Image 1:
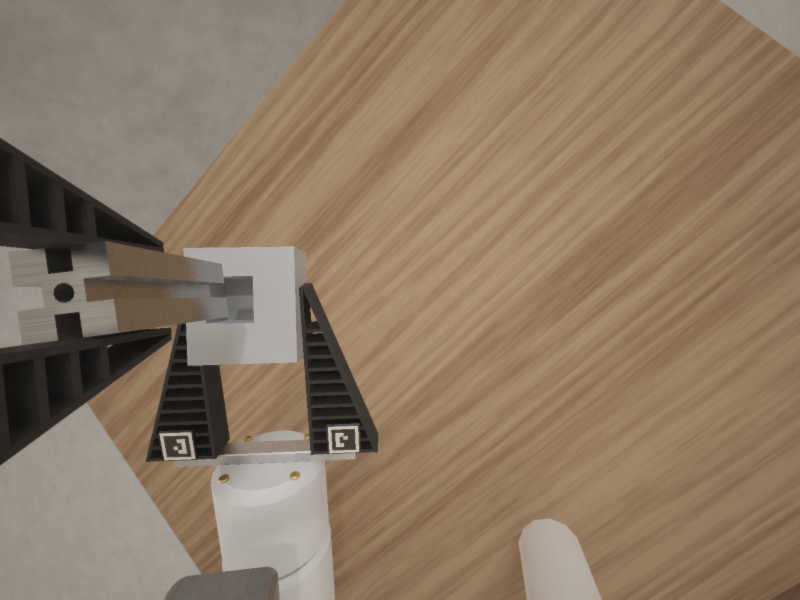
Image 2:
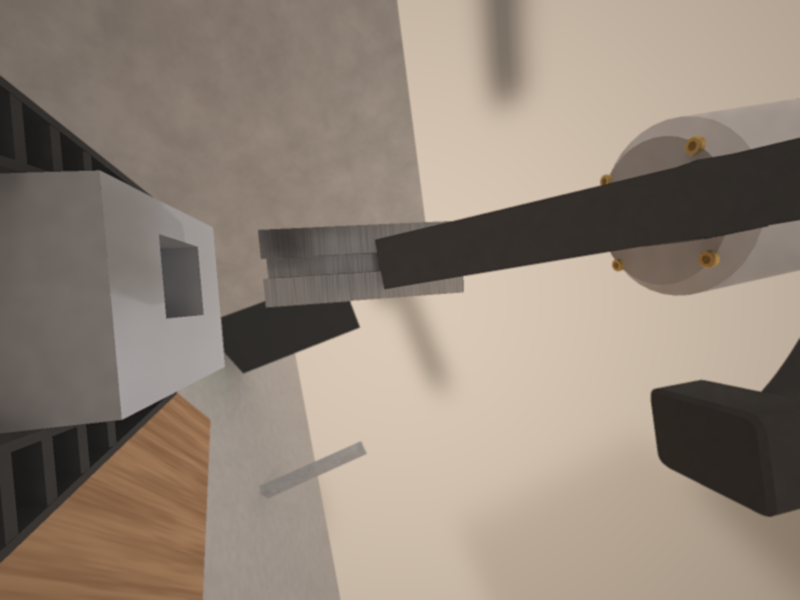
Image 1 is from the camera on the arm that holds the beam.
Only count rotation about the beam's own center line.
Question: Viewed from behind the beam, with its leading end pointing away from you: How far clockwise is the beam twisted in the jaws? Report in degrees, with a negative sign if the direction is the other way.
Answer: -3
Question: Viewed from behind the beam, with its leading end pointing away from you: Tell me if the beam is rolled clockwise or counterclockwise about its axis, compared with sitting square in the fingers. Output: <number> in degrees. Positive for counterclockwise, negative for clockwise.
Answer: 3
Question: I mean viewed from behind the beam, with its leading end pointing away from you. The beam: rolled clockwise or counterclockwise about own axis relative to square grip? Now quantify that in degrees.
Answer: Counterclockwise, 3°
